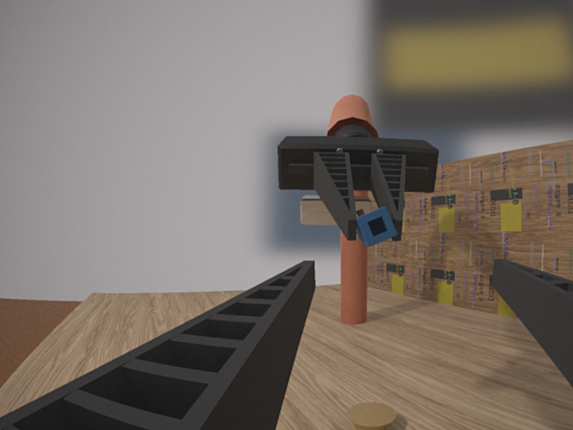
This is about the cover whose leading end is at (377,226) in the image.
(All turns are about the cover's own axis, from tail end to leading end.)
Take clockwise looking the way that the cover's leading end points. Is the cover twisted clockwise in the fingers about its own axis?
Yes
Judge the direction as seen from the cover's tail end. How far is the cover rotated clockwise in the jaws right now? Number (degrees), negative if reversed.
23
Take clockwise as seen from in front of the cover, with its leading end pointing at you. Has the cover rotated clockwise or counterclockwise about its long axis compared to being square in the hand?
Counterclockwise
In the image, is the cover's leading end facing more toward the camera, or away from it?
Toward
